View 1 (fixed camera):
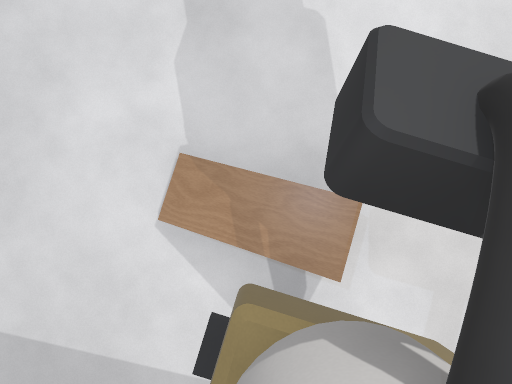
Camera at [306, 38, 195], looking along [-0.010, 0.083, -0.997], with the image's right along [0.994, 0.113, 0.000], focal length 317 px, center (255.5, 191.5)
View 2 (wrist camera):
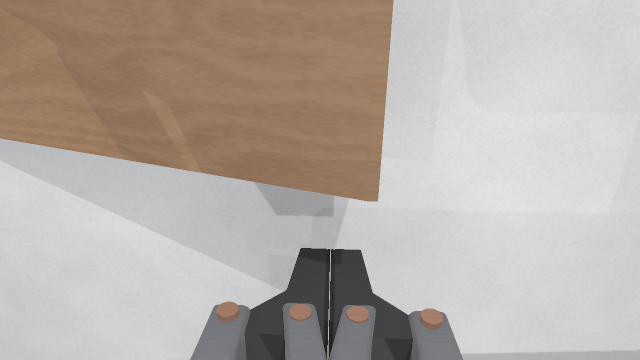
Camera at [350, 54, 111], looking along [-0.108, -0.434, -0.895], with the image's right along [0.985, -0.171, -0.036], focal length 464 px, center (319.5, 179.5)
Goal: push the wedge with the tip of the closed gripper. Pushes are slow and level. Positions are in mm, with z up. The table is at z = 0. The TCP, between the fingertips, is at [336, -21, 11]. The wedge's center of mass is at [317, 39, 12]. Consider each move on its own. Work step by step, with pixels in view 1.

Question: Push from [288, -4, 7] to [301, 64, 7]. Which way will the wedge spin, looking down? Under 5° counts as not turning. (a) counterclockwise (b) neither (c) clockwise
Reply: Center of mass: [276, 218]
Path: [217, 286] to [252, 173]
Looking along the push, its line passes 21 mm left of the center of mass.
Pushing on the left turns it clockwise.
Answer: c

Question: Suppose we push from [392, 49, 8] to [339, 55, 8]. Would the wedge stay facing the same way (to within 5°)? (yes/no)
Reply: Center of mass: [276, 218]
Path: [403, 215] to [315, 196]
Looking along the push, its line passes 18 mm right of the center of mass.
Pushing on the right turns it counterclockwise.
Answer: no

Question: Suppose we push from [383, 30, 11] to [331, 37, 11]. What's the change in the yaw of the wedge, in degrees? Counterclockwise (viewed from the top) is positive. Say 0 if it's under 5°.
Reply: Center of mass: [276, 218]
Path: [387, 246] to [299, 224]
The line of the push goes through the center of mass.
That leaves almost no lever to turn it.
Answer: 0
